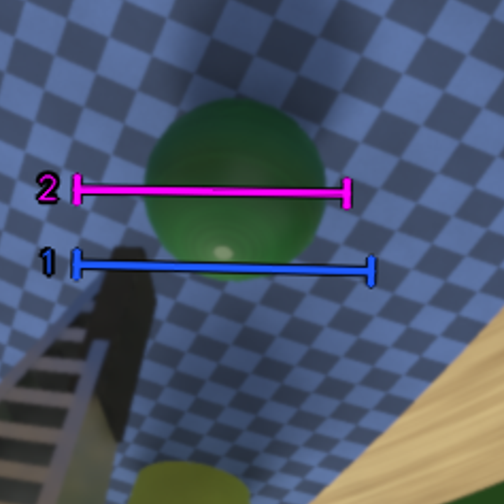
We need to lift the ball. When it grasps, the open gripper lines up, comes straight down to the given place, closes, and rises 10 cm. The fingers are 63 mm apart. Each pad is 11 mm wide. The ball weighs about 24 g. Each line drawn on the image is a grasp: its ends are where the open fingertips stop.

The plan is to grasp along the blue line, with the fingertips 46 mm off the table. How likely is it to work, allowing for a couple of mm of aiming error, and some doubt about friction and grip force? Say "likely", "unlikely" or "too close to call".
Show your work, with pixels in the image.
Open fingertips: (76, 264) and (371, 271)
Way in: clear.
Between the pads: nothing. They close 4 mm short of it.
Answer: unlikely
